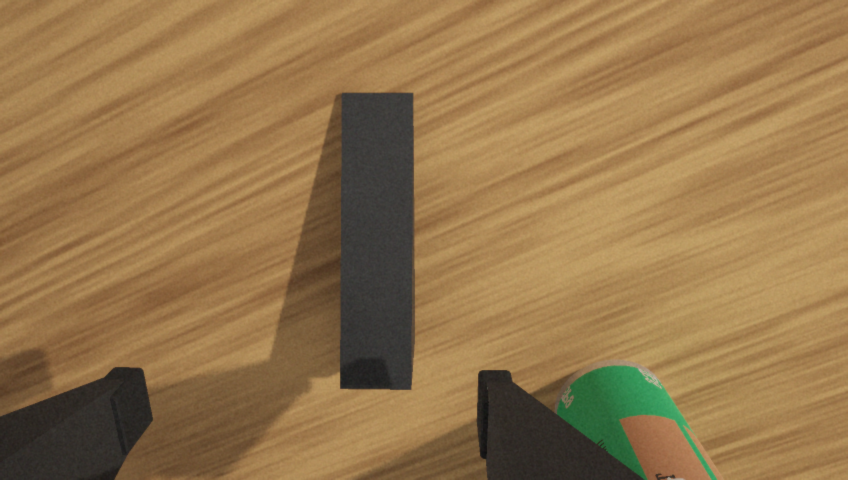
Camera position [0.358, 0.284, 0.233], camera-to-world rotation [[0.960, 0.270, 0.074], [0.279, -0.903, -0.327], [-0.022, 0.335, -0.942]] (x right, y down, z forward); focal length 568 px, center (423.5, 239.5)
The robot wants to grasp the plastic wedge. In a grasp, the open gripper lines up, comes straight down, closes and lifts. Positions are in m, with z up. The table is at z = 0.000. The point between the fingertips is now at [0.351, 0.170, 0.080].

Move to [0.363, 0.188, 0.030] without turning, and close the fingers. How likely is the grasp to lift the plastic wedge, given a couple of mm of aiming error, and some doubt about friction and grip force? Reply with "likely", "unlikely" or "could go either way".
could go either way
